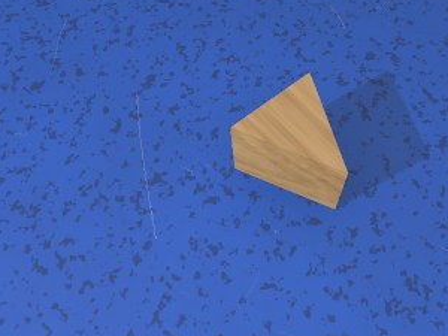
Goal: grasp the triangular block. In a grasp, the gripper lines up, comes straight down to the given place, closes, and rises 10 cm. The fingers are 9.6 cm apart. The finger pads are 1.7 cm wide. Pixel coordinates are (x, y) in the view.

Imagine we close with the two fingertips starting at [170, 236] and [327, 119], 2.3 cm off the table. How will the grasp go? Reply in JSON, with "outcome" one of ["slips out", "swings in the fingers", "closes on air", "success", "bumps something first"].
{"outcome": "success"}
